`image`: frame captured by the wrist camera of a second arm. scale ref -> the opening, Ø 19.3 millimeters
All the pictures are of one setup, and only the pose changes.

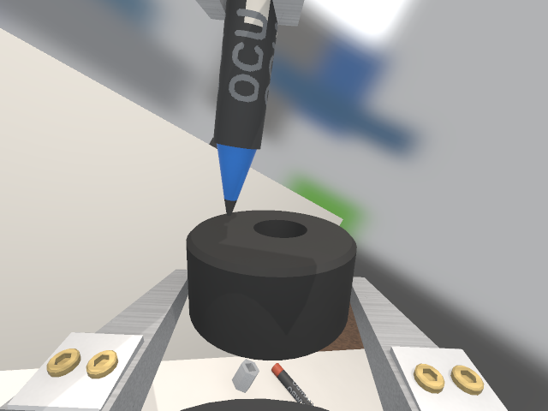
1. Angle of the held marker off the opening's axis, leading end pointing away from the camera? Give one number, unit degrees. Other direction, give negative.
+2
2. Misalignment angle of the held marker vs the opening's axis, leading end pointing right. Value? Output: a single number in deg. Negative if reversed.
-7
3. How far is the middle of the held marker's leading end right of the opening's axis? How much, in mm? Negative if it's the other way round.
-18.6

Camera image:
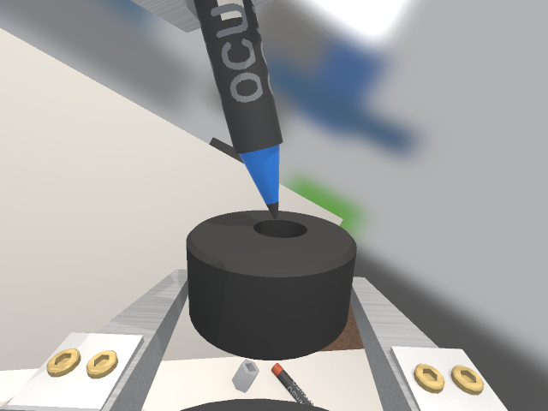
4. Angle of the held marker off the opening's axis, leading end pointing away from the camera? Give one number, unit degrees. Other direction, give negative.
+5
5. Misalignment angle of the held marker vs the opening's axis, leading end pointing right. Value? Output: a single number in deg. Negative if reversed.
+15
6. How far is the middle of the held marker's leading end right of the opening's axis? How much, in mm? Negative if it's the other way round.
-1.7

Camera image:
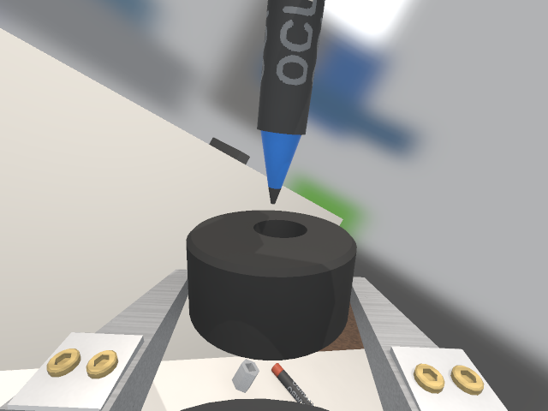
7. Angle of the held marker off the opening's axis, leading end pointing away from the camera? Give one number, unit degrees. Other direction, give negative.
+6
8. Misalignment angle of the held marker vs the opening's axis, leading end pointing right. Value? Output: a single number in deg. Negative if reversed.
-4
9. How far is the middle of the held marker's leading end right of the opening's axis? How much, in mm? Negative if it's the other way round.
-3.1

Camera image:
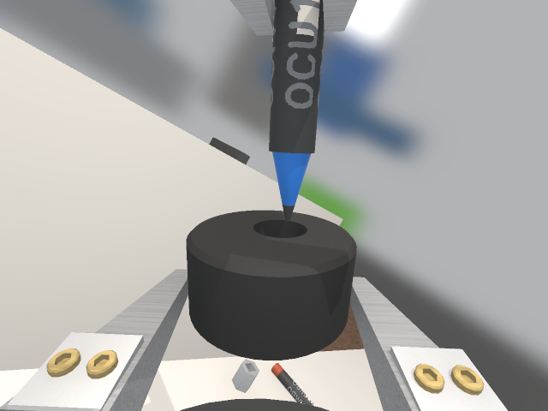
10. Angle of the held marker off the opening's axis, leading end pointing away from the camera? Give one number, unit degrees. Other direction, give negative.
0
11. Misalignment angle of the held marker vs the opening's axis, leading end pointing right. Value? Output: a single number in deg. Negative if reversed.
0
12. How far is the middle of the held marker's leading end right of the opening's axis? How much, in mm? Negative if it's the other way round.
+2.5

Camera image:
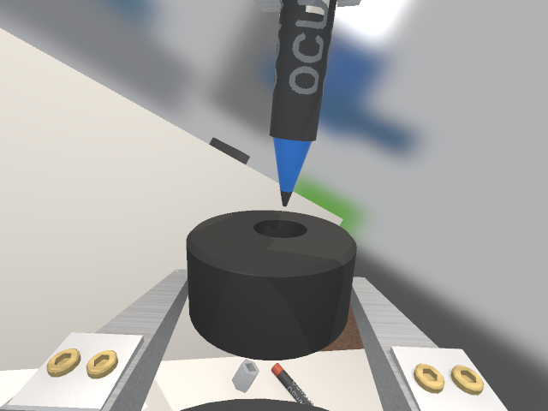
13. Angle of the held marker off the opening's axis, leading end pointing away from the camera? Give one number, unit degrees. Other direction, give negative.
+7
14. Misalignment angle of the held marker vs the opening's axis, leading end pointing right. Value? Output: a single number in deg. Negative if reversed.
-3
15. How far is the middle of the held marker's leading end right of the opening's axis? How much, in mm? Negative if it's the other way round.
+1.1

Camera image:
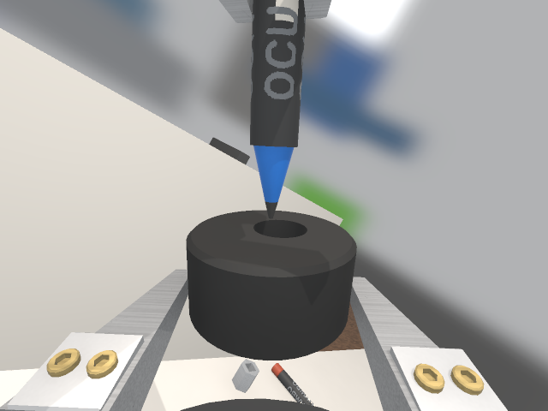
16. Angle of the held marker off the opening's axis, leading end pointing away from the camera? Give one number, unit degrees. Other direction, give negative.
0
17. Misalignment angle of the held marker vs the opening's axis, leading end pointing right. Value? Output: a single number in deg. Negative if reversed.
0
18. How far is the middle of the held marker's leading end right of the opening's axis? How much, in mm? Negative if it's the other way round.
-3.6

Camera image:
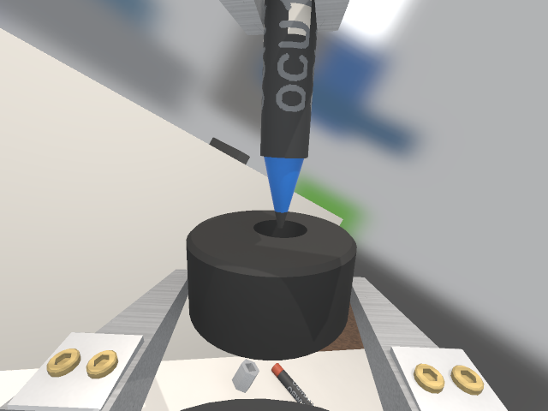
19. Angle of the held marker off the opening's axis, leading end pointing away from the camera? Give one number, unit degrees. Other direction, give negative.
0
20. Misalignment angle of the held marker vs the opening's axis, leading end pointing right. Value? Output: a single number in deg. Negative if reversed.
0
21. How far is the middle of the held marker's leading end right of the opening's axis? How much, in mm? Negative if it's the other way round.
0.0

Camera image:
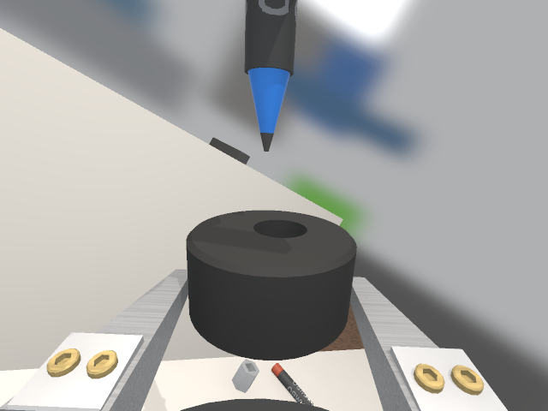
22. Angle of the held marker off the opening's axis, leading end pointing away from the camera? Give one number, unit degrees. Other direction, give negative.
0
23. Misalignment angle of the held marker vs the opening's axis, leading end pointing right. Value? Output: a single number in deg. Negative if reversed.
0
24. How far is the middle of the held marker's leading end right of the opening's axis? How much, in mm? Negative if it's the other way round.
-6.1
